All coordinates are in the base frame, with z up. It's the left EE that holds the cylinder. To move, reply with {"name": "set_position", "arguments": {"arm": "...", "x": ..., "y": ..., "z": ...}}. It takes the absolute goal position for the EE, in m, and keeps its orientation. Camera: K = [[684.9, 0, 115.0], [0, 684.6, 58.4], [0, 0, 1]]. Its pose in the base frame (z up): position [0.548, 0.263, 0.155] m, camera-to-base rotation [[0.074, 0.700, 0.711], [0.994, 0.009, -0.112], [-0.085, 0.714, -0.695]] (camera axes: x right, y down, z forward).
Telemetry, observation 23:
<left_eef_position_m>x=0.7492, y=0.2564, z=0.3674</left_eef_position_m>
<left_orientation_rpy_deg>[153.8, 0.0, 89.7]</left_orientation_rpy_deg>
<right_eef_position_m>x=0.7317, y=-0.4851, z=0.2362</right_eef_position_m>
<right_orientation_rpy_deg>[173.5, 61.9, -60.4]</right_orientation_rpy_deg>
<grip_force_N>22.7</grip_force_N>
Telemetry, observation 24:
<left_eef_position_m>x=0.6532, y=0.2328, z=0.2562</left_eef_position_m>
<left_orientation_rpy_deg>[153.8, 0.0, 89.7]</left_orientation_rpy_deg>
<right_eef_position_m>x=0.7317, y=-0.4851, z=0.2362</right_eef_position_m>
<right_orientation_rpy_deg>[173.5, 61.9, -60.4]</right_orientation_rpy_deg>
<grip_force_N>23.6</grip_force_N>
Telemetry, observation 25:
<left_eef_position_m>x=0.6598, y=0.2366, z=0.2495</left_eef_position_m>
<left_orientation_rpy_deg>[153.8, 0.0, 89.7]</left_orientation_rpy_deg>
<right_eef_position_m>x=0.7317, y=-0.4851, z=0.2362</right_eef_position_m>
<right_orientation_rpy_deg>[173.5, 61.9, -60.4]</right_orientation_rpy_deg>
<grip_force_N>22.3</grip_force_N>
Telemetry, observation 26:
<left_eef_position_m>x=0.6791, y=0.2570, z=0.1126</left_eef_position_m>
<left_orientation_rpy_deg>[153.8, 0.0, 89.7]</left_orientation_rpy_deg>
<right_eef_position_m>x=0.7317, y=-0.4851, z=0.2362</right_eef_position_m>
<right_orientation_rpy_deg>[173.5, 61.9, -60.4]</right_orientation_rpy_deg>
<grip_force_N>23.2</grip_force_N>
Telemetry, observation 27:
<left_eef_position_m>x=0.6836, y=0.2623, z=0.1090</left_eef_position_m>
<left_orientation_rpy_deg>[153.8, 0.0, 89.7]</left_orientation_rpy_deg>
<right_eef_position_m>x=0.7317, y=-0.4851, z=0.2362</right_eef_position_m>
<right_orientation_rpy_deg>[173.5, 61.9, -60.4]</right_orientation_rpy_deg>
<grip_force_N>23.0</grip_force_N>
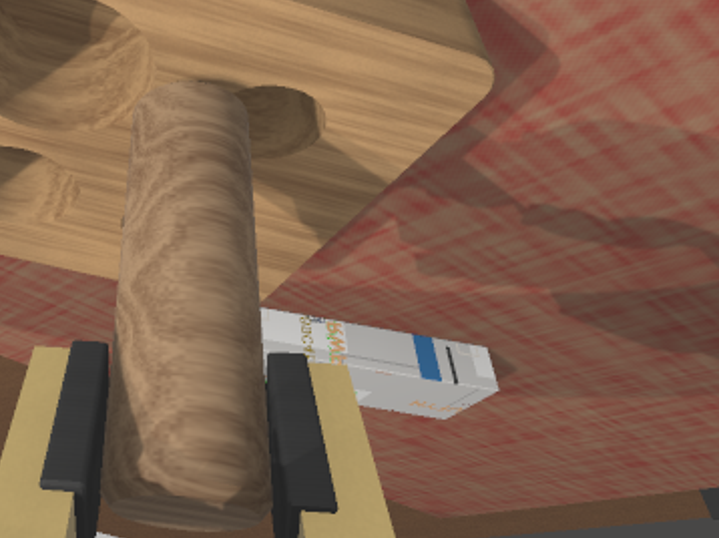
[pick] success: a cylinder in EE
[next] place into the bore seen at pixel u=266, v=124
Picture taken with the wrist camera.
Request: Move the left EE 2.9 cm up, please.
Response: {"name": "set_position", "arguments": {"arm": "left", "x": 0.6836, "y": 0.2623, "z": 0.1380}}
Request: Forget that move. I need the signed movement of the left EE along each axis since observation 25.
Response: x=0.0238, y=0.0257, z=-0.1405
